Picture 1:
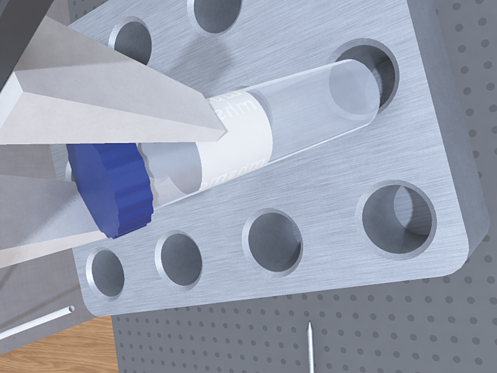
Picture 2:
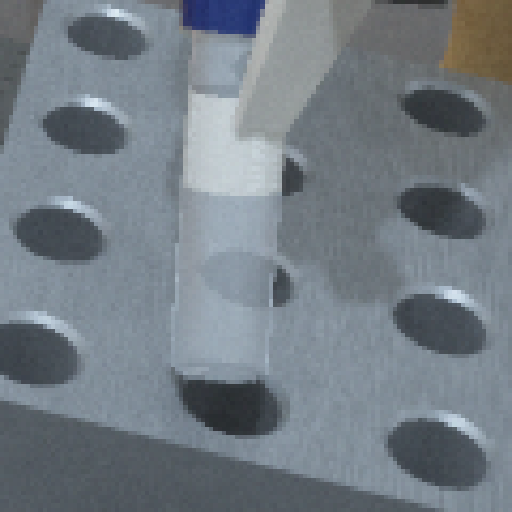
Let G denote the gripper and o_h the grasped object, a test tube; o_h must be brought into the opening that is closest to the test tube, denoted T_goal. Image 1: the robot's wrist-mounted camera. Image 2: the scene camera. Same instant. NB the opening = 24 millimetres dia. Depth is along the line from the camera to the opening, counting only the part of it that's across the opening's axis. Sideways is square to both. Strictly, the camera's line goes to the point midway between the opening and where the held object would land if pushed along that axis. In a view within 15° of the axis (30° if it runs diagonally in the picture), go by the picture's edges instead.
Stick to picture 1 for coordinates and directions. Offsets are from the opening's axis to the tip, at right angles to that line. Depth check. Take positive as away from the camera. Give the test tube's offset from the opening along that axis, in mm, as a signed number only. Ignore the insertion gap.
-2

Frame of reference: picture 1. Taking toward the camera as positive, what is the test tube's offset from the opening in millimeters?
2 mm

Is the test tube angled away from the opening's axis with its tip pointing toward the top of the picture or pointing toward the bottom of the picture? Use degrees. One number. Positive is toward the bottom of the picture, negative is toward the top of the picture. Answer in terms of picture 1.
-21

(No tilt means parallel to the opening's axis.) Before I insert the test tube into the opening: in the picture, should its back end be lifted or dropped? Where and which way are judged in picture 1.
Lifted

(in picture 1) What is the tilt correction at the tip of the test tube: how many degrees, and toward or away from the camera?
18° away from the camera

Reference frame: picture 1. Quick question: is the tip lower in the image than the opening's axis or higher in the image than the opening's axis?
Lower

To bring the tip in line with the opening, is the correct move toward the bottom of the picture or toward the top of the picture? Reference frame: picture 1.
Up
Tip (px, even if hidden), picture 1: [354, 93]
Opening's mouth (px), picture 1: [358, 79]
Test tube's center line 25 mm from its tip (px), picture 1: [299, 112]
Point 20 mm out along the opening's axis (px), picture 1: [336, 73]
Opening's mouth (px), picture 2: [233, 397]
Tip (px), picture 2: [217, 371]
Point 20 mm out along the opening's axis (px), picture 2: [251, 336]
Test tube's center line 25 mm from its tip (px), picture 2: [225, 272]
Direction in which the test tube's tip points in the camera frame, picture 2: [-0.04, 0.99, 0.15]
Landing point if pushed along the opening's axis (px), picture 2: [212, 389]
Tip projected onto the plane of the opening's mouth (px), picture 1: [360, 94]

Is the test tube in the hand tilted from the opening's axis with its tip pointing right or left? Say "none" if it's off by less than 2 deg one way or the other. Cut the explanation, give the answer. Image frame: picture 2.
Right

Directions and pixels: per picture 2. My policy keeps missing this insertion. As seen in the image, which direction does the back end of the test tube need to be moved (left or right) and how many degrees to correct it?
Right, 12 degrees
